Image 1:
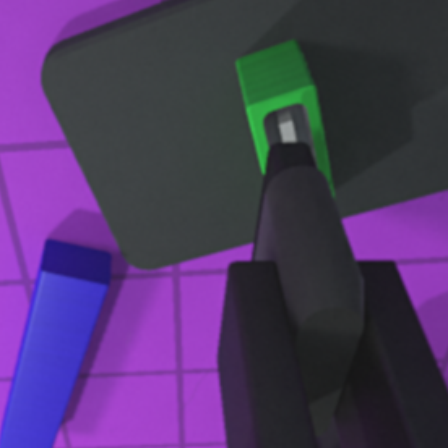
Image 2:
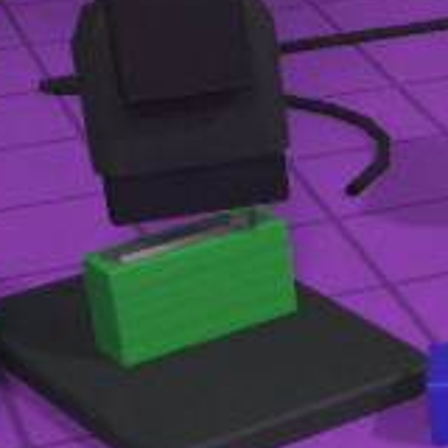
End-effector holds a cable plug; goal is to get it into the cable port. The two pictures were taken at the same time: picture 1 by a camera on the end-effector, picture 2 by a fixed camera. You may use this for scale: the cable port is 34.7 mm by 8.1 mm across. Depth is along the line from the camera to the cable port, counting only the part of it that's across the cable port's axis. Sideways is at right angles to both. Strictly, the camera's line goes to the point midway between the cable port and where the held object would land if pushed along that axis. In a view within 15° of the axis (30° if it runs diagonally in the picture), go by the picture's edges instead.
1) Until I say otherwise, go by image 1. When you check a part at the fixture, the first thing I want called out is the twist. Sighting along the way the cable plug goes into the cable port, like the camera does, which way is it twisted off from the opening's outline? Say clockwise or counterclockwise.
clockwise
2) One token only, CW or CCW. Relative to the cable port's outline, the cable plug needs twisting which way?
CCW
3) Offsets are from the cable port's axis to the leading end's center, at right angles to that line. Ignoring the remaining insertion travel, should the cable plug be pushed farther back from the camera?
No.
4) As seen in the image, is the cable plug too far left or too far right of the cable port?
Too far left
